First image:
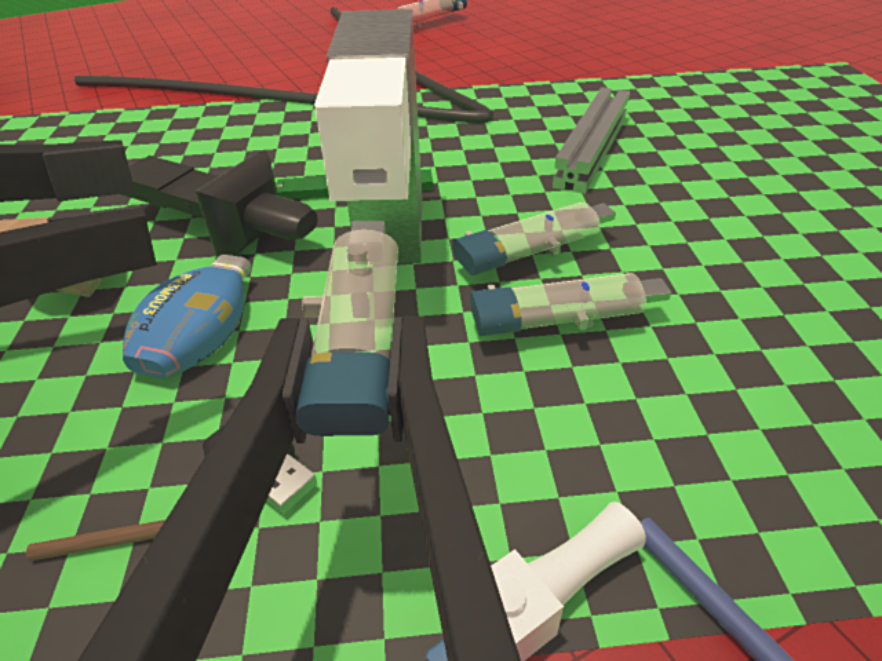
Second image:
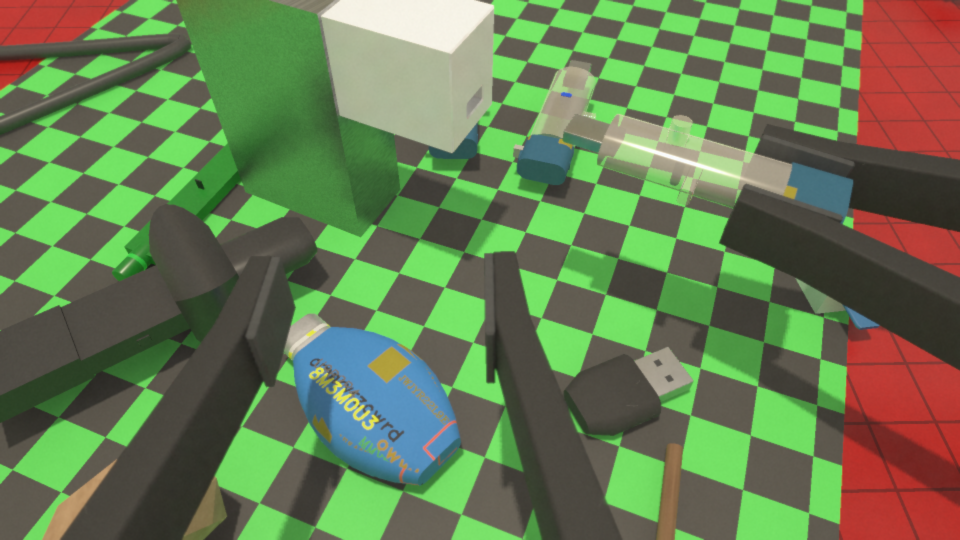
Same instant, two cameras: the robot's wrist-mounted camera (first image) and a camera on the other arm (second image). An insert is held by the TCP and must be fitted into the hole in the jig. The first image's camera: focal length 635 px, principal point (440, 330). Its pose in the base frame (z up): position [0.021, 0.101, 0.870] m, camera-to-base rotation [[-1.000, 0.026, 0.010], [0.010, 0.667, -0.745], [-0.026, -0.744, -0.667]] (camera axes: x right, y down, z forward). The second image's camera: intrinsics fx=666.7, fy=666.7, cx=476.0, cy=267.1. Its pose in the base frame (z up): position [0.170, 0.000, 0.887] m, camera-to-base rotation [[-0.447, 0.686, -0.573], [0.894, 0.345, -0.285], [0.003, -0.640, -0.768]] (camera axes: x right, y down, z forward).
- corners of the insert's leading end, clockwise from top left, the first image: (353, 220), (383, 220), (384, 231), (354, 231)
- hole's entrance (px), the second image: (475, 101)
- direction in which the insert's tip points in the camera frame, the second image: [-0.89, -0.35, 0.28]
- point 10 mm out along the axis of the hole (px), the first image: (367, 194)
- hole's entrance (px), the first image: (369, 177)
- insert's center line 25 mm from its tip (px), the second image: (666, 157)
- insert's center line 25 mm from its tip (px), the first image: (360, 285)
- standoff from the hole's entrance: 25.3 mm
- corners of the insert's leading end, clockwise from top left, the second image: (575, 113), (573, 124), (562, 141), (563, 130)
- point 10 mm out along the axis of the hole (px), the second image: (510, 112)
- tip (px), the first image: (369, 226)

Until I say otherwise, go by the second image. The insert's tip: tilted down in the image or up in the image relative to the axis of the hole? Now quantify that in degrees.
0°
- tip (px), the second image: (568, 127)

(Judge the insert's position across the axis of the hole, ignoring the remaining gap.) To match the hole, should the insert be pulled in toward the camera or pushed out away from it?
Pulled in
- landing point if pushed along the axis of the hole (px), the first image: (375, 178)

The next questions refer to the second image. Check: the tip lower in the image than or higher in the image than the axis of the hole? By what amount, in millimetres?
0.7 mm higher
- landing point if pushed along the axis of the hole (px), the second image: (478, 99)
